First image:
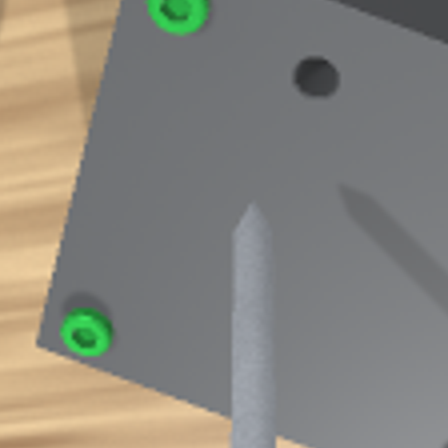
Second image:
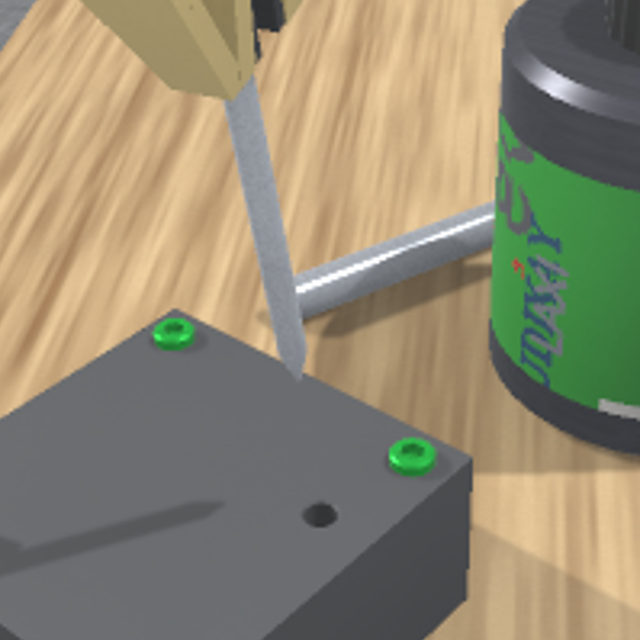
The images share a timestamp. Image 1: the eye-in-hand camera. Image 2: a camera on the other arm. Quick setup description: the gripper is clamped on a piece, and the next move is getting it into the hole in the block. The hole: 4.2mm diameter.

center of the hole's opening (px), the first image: x=316, y=78
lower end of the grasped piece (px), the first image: x=253, y=204
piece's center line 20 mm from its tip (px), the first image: x=253, y=341
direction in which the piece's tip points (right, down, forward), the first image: [0.00, -0.64, 0.77]
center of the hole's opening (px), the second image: x=320, y=513
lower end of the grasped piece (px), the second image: x=298, y=379
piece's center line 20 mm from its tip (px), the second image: x=273, y=255
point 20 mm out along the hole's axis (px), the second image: x=313, y=384
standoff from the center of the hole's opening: 18 mm
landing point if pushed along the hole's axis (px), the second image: x=305, y=497
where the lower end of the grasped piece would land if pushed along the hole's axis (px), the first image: x=295, y=102
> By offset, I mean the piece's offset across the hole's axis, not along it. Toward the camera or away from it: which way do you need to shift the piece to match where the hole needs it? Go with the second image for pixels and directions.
Toward
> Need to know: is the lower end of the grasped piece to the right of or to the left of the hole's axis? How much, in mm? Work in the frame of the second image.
2 mm left
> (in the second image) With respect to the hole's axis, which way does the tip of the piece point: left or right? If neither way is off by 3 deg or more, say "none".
right
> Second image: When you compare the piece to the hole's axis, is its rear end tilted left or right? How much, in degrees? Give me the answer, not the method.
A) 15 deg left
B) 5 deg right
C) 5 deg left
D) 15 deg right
C
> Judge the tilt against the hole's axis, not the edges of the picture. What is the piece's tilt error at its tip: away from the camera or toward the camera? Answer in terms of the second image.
The tip is off by 12° away from the camera.
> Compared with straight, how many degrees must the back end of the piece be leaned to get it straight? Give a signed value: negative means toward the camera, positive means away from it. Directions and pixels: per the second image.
+12°
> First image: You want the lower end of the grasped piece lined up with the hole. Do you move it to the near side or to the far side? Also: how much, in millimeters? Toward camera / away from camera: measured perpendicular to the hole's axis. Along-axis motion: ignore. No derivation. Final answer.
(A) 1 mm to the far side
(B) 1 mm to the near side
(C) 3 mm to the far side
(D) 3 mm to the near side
D
